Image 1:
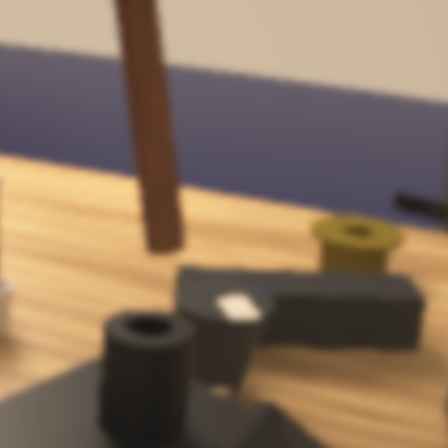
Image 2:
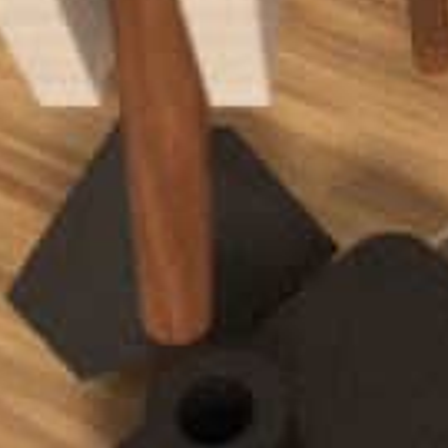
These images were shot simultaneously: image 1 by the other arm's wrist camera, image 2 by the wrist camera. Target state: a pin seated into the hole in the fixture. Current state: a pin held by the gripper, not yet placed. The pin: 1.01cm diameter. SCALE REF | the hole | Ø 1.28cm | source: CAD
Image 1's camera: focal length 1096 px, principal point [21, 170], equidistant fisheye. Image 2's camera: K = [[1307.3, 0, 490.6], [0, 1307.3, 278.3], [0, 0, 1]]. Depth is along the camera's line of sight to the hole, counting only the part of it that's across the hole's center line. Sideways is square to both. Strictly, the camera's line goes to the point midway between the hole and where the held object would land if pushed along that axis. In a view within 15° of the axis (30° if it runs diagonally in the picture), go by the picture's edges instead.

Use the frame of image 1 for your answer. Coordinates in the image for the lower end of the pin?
[165, 248]
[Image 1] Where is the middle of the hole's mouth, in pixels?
[149, 326]
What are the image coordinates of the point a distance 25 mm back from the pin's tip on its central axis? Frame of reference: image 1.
[154, 149]
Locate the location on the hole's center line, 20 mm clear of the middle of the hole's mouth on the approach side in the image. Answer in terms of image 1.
[154, 252]
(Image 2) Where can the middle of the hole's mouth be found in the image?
[215, 411]
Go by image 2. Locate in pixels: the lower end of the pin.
[176, 314]
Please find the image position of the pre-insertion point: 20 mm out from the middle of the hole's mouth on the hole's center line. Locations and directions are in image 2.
[190, 355]
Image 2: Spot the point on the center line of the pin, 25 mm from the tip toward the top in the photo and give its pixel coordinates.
[171, 223]
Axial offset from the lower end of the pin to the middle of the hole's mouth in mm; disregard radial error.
23 mm
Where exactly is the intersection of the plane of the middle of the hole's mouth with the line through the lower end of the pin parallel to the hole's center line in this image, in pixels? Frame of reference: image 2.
[206, 381]
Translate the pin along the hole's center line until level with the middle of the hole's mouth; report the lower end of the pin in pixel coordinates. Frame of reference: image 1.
[159, 335]
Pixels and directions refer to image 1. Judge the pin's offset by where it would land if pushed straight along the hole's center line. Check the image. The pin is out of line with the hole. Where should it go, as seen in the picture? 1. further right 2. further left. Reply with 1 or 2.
2
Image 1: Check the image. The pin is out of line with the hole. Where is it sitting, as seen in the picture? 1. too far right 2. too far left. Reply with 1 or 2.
1
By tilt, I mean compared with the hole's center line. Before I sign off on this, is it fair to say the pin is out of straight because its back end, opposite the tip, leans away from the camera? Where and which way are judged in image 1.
No
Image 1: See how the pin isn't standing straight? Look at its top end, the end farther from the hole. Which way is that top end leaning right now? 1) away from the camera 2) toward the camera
2
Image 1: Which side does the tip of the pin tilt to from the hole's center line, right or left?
Right
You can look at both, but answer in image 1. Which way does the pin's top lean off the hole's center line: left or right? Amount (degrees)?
10° left
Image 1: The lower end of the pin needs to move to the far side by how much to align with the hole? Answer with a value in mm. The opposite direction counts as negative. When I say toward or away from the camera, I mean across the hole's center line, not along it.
5
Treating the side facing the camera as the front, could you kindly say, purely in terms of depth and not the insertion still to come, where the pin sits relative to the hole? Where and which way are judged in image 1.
In front of it
